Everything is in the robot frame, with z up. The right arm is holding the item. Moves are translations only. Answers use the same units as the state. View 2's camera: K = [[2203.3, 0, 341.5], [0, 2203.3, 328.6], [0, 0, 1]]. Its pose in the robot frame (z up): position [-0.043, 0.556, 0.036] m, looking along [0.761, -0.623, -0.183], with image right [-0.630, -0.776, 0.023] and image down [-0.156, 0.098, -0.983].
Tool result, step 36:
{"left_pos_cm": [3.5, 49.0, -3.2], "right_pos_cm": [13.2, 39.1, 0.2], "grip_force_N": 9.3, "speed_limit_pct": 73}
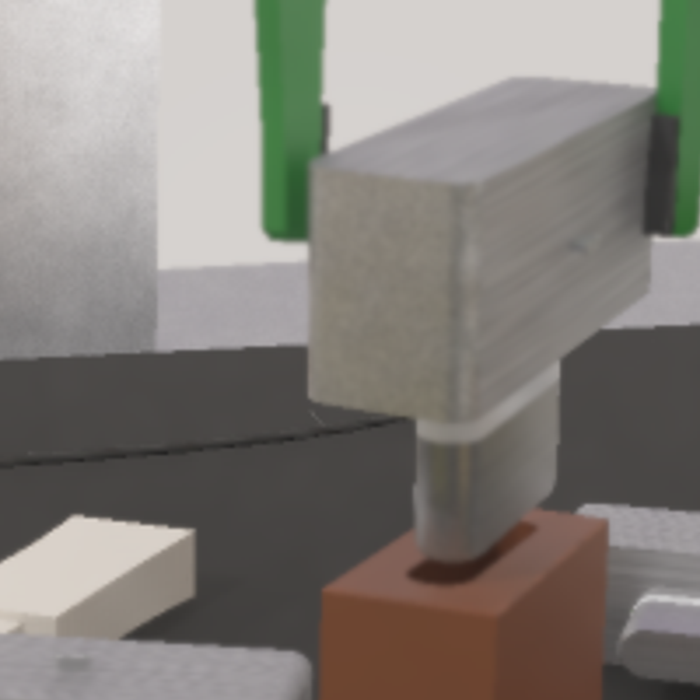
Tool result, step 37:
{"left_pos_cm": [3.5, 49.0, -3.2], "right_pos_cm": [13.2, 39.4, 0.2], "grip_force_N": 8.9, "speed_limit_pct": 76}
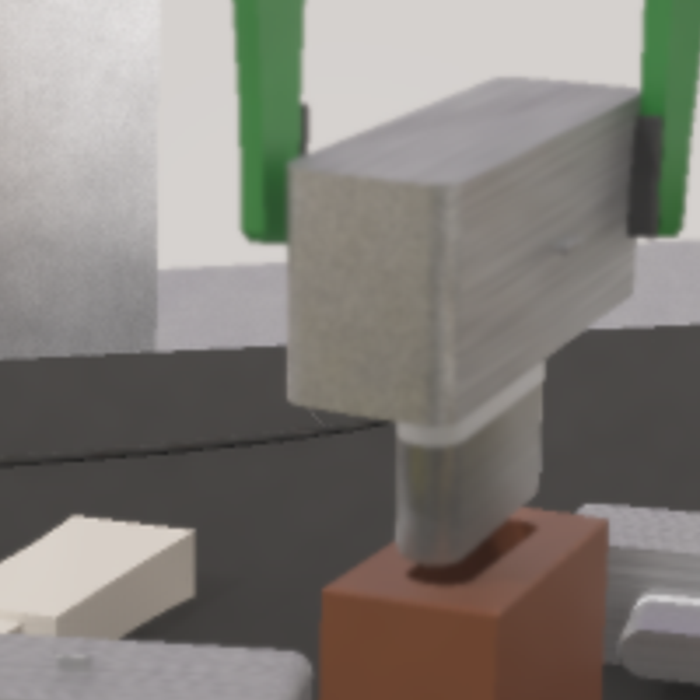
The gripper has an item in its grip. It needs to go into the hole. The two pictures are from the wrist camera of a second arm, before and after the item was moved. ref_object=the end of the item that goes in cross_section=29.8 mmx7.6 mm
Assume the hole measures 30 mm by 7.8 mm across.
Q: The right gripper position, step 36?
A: [13.2, 39.1, 0.2]
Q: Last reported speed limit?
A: 76%
